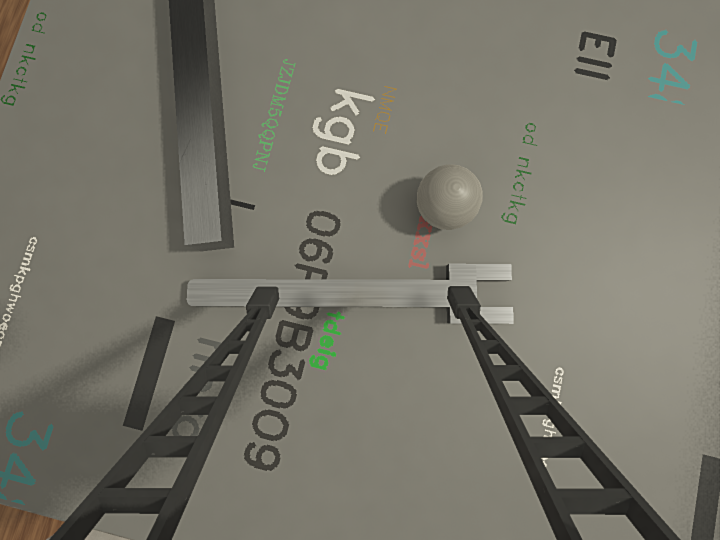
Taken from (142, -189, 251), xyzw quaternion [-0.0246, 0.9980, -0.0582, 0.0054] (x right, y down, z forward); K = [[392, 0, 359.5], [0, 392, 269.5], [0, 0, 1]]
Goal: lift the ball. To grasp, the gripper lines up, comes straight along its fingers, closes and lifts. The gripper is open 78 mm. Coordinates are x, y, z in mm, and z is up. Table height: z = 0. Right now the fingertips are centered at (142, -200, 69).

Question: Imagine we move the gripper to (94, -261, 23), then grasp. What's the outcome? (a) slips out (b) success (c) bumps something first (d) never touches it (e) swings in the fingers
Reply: b

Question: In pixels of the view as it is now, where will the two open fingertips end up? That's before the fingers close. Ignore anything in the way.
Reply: (383, 198) and (514, 198)

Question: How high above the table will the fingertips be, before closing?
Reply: 23 mm
